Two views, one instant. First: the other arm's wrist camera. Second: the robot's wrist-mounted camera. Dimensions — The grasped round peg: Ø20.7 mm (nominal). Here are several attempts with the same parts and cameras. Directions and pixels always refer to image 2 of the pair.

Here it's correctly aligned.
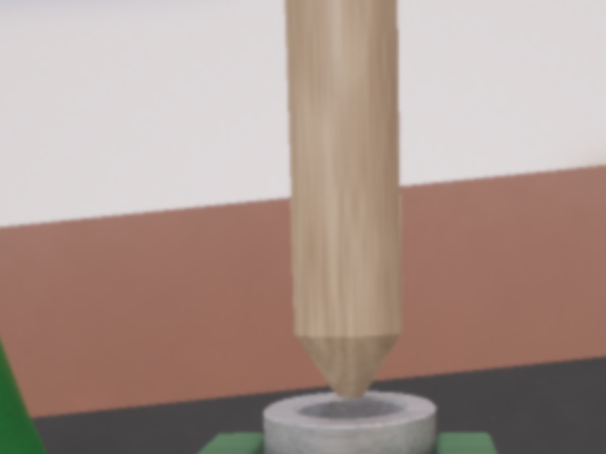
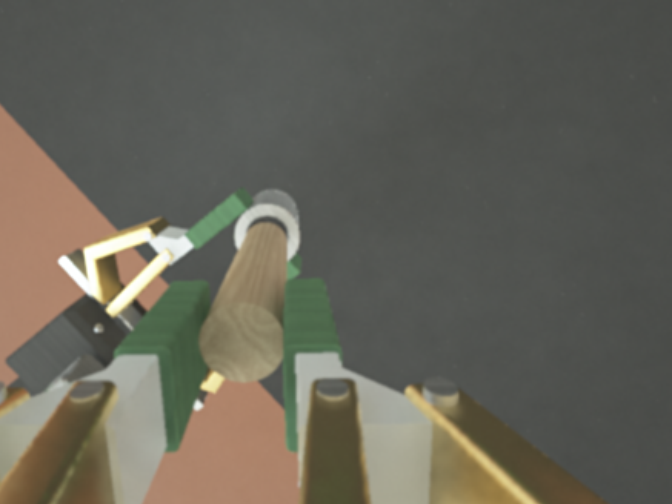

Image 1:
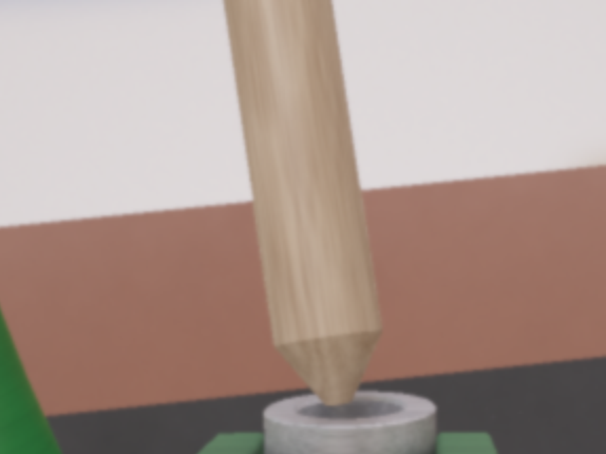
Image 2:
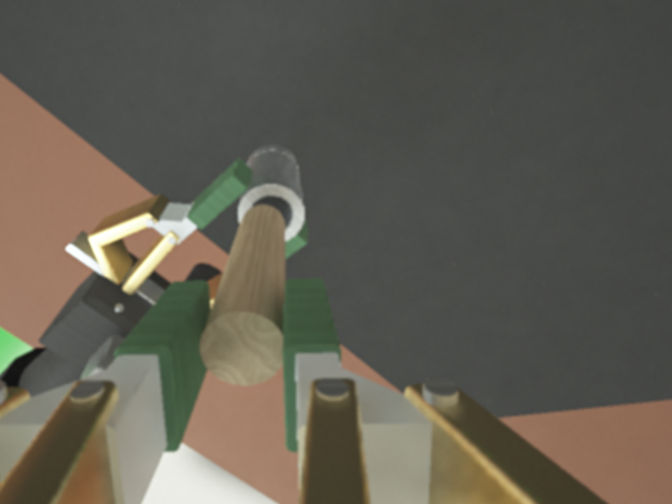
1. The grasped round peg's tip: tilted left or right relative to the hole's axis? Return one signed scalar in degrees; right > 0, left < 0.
2
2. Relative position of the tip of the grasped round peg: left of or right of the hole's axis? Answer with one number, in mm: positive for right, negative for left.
-3.6
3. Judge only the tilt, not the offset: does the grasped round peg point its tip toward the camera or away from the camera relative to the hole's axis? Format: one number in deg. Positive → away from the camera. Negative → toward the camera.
10

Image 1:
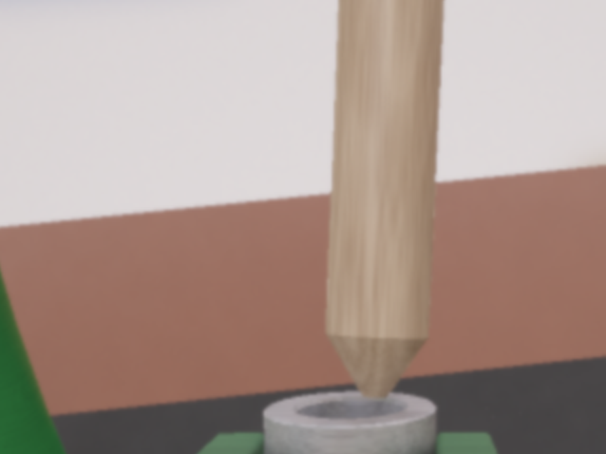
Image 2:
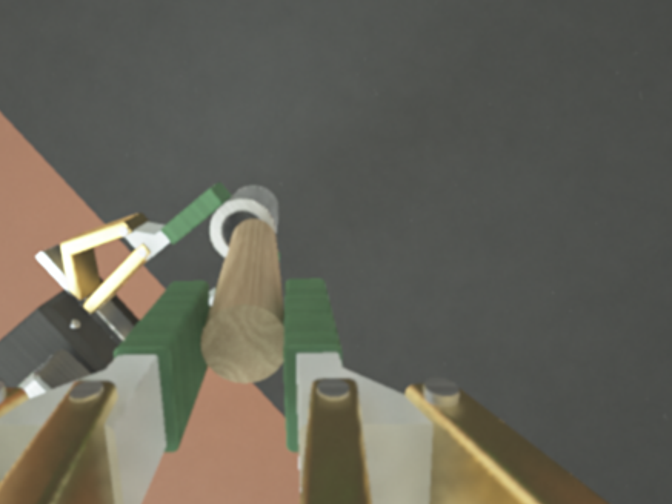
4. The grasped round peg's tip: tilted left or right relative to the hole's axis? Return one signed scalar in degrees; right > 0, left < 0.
-4
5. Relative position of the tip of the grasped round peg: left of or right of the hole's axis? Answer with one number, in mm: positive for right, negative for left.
6.2
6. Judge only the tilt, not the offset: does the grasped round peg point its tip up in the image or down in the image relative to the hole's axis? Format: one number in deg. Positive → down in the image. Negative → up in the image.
-1

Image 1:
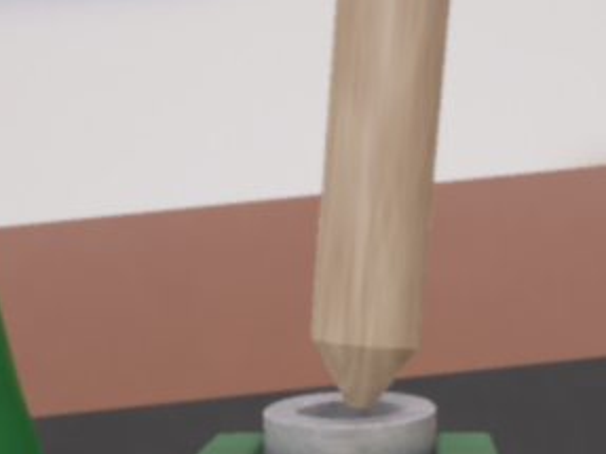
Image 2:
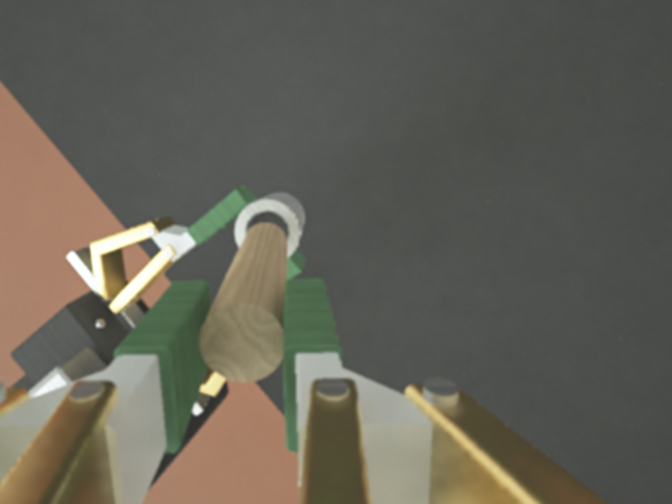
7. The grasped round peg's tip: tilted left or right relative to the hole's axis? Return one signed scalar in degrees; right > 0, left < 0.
-4
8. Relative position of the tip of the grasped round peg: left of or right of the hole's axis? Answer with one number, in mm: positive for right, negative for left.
0.0
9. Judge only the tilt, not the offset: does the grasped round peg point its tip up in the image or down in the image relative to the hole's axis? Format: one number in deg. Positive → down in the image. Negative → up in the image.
-4

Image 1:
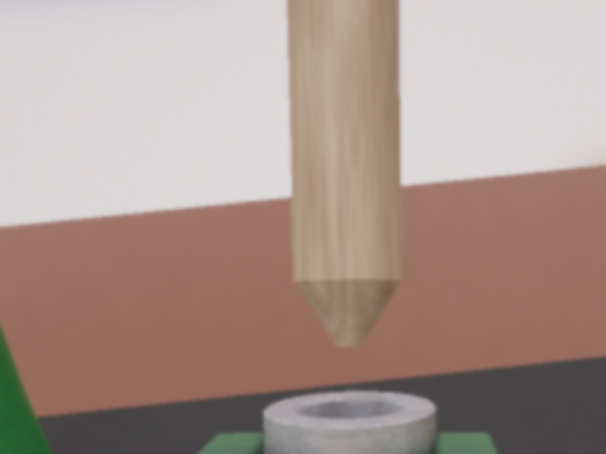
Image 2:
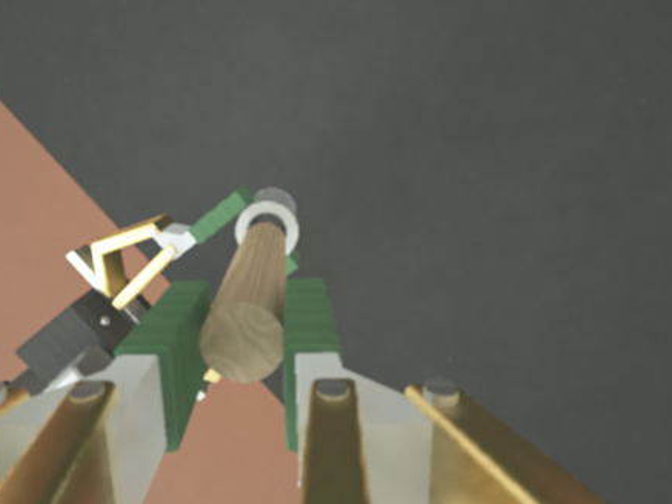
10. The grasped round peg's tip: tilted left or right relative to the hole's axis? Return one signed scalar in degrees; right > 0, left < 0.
0
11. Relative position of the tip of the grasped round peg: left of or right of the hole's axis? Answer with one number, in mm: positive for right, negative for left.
0.0
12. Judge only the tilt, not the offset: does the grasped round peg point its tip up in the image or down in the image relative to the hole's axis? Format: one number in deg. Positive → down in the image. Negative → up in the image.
0
